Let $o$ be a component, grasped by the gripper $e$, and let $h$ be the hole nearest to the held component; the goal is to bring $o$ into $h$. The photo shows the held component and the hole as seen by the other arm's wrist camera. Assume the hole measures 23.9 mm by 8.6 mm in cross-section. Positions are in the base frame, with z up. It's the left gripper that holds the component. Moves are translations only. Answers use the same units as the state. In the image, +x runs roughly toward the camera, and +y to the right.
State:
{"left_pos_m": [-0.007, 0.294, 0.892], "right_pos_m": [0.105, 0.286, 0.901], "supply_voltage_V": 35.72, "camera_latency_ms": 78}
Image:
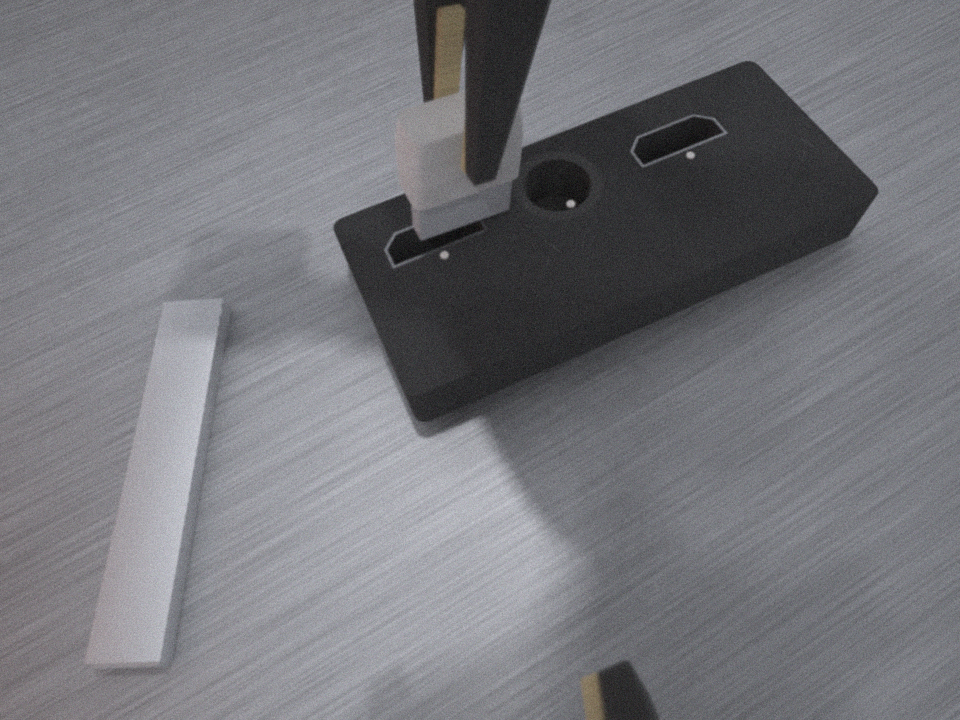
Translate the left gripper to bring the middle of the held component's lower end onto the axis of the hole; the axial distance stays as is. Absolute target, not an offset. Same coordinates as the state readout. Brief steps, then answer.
Now at [-0.007, 0.294, 0.892]
Move by [0.002, -0.007, 0.000]
x: -0.007 + 0.002 = -0.005
y: 0.294 - 0.007 = 0.287
z: 0.892 + 0.000 = 0.892
So: [-0.005, 0.287, 0.892]
